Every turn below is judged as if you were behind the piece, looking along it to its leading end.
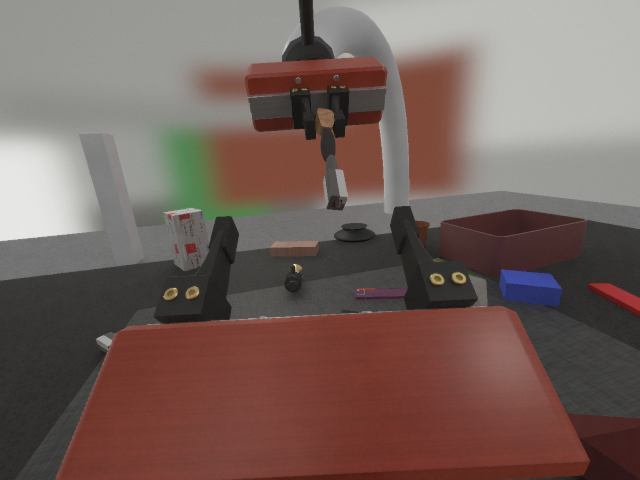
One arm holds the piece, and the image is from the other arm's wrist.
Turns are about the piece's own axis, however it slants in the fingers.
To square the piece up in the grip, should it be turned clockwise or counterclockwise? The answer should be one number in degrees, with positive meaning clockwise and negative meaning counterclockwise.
13.6
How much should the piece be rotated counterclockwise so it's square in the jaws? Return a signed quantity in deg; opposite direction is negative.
-13.6
